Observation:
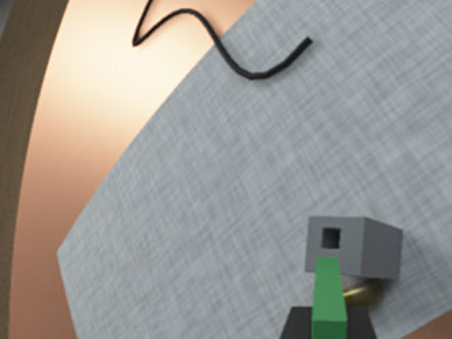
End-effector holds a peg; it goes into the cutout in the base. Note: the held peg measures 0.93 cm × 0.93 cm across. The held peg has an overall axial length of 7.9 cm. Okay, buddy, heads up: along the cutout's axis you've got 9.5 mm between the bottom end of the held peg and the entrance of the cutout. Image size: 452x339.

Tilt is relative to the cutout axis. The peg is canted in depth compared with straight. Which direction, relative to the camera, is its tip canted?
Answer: Away from the camera
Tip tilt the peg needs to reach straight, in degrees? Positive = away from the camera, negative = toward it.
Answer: -33°
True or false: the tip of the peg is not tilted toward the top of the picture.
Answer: False
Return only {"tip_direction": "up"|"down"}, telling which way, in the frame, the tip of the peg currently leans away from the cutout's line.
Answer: {"tip_direction": "up"}
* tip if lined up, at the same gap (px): [319, 236]
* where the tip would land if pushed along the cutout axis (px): [337, 268]
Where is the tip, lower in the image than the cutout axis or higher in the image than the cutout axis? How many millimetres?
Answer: 13.1 mm lower
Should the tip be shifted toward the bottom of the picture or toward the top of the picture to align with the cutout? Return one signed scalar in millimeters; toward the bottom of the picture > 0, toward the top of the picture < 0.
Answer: -13.1
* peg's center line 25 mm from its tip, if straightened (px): [294, 264]
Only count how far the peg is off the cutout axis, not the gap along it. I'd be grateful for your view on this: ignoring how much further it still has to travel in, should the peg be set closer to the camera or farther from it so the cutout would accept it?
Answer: farther
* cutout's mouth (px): [330, 238]
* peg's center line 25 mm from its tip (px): [327, 282]
